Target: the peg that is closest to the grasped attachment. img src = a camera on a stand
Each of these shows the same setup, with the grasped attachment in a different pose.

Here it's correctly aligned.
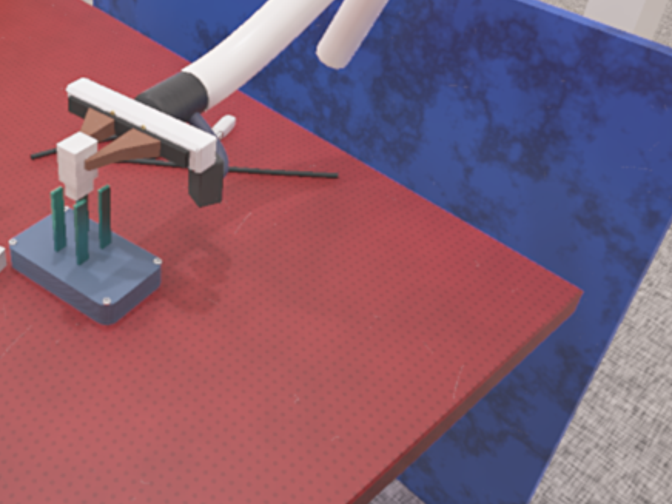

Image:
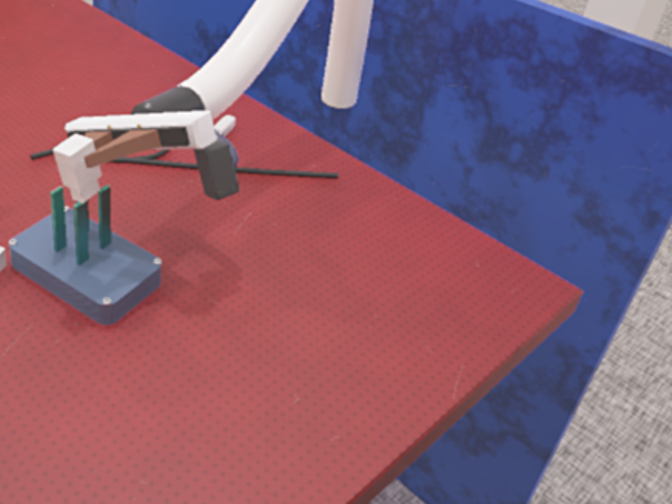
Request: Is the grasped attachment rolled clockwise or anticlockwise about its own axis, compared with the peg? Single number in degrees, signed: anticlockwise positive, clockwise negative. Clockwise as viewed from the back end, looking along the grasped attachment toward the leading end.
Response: -1
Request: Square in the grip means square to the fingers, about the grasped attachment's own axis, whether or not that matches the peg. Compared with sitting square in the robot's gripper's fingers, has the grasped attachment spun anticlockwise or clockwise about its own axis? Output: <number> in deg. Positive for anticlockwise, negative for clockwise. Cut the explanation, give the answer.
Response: -7
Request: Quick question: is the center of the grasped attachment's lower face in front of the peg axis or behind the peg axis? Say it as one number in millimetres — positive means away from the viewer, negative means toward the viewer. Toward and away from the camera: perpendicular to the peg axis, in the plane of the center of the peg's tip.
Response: -6
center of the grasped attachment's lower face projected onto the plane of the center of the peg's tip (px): (87, 206)
